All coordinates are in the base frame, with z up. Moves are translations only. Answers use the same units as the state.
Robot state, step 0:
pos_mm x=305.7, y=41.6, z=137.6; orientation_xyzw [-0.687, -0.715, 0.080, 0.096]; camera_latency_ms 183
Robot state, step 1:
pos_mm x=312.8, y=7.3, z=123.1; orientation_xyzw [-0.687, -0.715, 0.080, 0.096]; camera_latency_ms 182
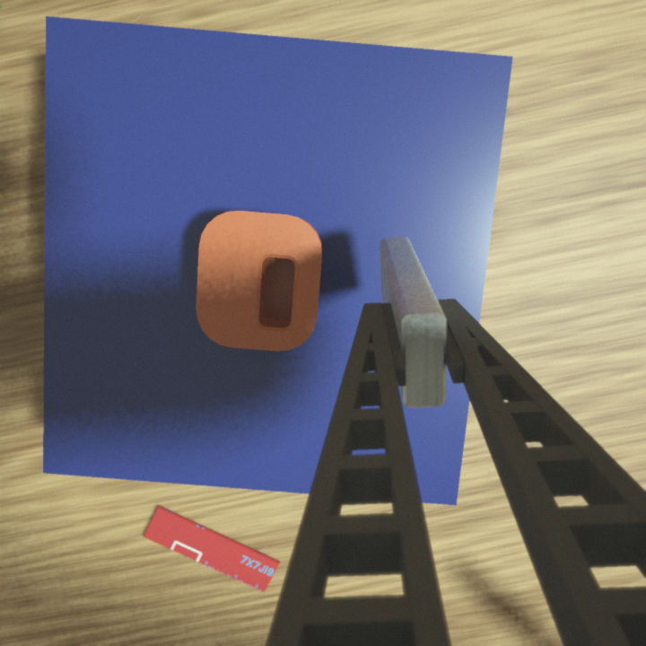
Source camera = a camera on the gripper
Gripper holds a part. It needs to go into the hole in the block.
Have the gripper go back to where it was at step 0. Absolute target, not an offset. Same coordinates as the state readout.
x=305.7, y=41.6, z=137.6
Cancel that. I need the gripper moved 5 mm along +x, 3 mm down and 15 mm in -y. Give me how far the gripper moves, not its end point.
x=5.0, y=-15.0, z=-3.0
